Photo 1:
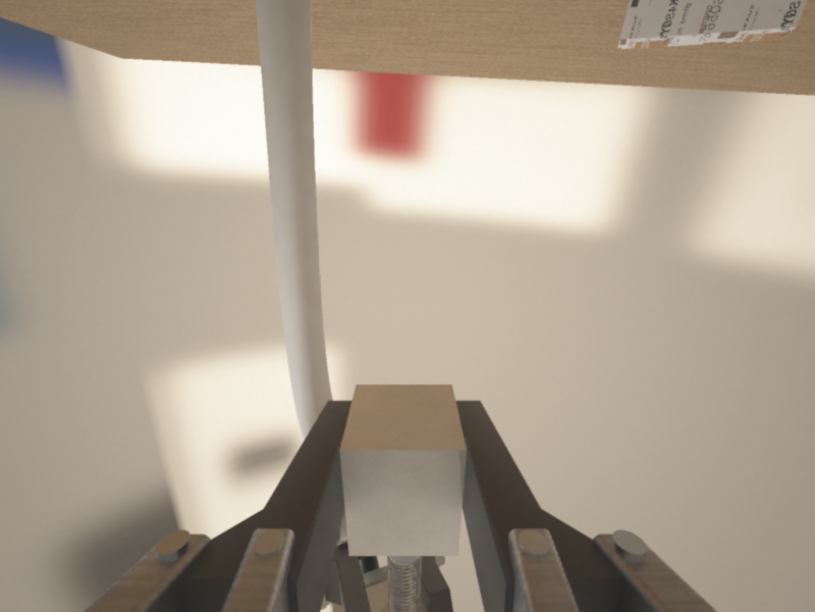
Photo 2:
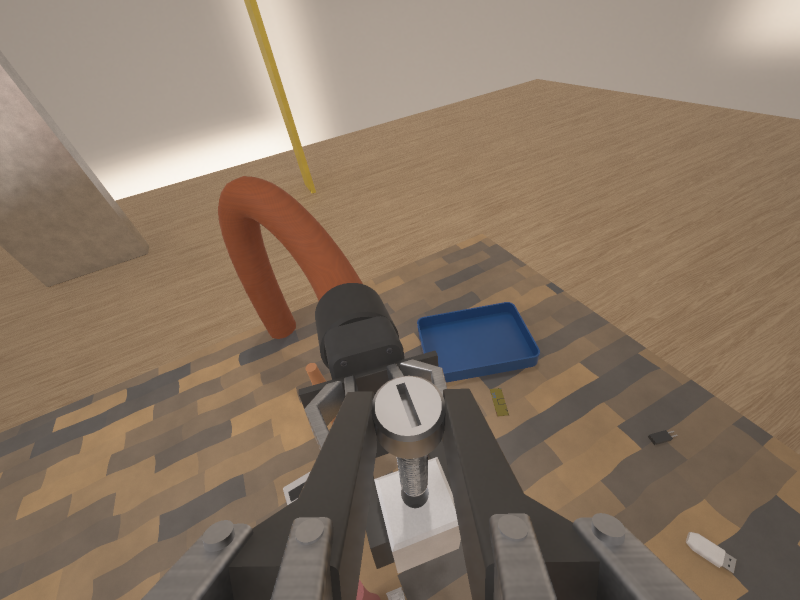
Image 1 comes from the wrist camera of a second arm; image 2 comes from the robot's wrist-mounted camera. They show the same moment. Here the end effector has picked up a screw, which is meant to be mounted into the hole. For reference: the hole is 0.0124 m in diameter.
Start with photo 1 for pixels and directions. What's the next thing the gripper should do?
It's lined up and straight, so slide it straight in.
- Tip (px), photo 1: (404, 545)
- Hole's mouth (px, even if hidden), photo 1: (404, 521)
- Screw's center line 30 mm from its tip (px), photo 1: (404, 601)
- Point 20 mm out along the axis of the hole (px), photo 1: (404, 562)
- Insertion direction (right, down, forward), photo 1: [0.00, -0.93, -0.36]
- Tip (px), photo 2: (414, 481)
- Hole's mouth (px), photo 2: (414, 492)
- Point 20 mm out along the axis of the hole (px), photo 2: (413, 473)
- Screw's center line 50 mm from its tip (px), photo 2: (409, 419)
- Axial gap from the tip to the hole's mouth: 12 mm
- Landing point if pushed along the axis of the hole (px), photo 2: (414, 492)
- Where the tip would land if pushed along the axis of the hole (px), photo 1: (404, 521)
